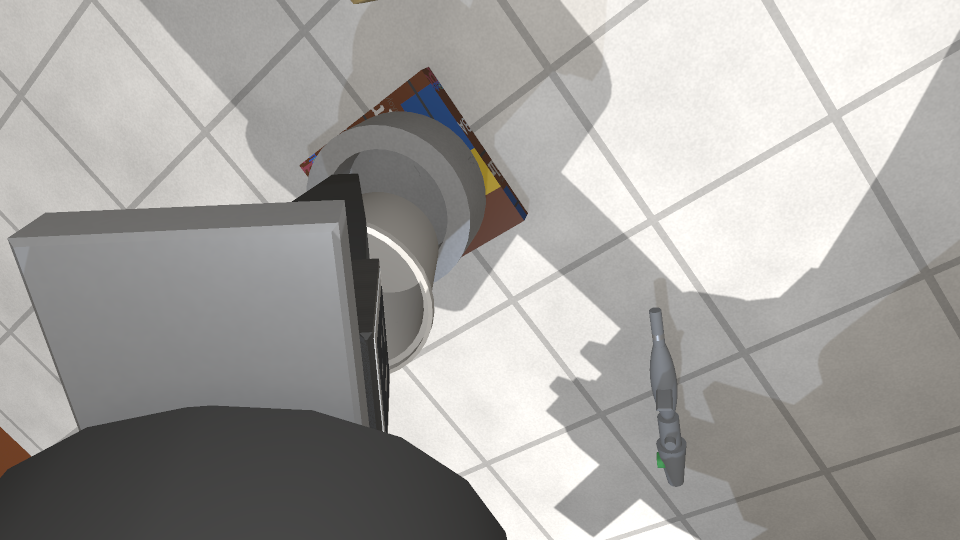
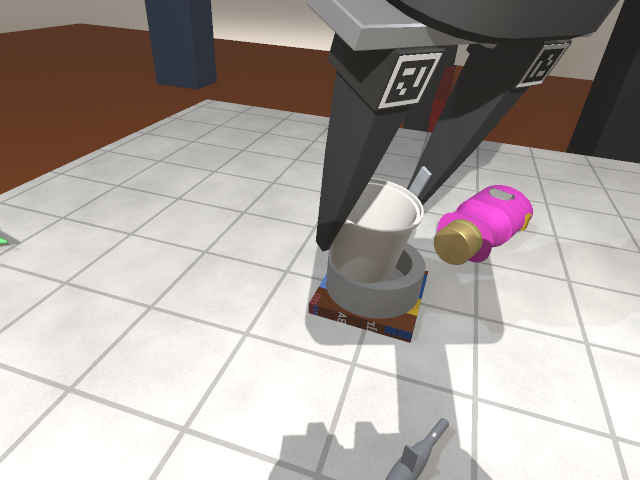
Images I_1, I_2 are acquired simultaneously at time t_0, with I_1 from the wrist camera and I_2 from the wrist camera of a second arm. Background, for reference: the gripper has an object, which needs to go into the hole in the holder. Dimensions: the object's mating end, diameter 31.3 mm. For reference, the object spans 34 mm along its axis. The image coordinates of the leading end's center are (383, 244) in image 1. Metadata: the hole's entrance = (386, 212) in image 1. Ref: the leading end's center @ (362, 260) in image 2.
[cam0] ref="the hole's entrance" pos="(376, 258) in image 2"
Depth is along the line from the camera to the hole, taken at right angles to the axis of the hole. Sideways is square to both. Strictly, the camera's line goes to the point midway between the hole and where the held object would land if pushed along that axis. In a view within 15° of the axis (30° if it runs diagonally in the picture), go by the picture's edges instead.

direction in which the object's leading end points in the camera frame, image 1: [0.14, -0.44, 0.89]
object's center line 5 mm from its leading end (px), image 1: (378, 252)

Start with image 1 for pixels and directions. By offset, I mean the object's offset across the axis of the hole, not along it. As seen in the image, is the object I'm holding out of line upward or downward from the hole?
downward

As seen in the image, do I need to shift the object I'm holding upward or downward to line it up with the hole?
upward

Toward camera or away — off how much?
6.8 mm away from the camera.

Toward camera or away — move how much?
6.8 mm toward the camera.
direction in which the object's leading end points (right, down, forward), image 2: [-0.11, 0.78, 0.62]

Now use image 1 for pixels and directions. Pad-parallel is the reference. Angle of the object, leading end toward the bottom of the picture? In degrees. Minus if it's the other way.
-0.3

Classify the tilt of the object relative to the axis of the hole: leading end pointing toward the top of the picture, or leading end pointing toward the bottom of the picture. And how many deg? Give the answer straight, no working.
up, 4.6°

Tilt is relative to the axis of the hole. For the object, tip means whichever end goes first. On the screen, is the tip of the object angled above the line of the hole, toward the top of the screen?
Yes
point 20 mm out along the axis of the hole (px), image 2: (381, 224)
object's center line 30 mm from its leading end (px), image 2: (373, 210)
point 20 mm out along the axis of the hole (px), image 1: (355, 240)
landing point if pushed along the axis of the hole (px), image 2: (361, 263)
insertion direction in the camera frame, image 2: [-0.05, 0.84, 0.54]
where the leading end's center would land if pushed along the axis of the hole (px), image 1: (386, 242)

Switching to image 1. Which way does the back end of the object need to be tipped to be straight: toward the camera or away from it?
The back end needs to be tipped away from the camera.

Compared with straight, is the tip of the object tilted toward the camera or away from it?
The tip is tilted 4.5° away from the camera.
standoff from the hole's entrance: 1.9 mm

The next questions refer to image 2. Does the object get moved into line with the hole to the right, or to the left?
right

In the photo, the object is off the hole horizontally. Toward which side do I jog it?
The right side
